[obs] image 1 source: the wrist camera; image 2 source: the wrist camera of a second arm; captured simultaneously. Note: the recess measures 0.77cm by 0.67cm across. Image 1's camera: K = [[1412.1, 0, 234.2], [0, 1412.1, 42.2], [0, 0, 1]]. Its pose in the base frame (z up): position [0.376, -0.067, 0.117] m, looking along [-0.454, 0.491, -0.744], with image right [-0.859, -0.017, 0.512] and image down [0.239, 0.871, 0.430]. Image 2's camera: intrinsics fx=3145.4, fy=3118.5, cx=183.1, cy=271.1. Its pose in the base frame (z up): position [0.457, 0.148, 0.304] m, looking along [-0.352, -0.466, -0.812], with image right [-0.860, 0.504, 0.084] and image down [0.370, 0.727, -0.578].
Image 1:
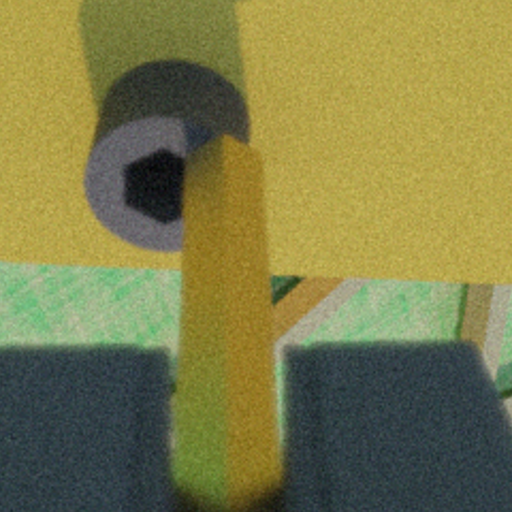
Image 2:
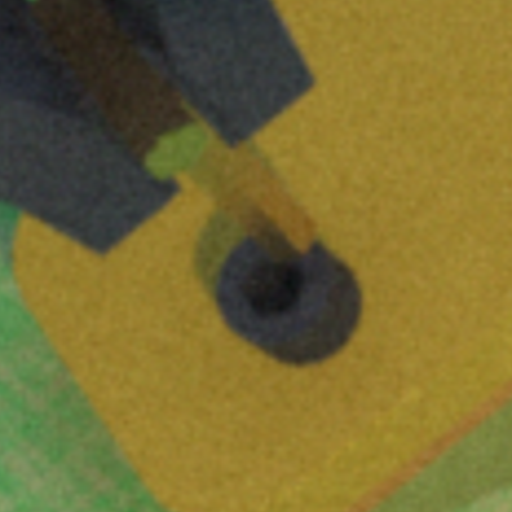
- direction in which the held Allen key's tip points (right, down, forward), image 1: [-0.01, -0.42, 0.91]
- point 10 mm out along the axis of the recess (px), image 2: (236, 258)
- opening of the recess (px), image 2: (273, 285)

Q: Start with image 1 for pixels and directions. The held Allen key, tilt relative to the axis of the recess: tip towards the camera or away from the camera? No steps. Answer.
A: away

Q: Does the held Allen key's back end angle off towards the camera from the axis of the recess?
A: yes
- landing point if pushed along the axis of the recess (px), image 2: (294, 237)
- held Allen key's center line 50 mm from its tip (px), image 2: (88, 30)
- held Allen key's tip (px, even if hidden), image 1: (224, 169)
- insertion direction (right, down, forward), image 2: [0.41, 0.28, 0.87]

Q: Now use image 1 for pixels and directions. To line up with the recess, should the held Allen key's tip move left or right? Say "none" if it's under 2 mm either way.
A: left

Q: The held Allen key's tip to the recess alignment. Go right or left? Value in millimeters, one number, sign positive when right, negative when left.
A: -4.5

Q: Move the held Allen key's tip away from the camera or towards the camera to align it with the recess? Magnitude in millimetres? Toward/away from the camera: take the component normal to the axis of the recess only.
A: away, 3.3 mm
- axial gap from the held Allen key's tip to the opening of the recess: 1.3 mm
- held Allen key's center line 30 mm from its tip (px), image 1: (226, 425)
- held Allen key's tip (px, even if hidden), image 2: (289, 234)
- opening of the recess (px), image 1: (164, 187)
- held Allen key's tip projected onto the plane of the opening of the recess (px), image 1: (225, 160)
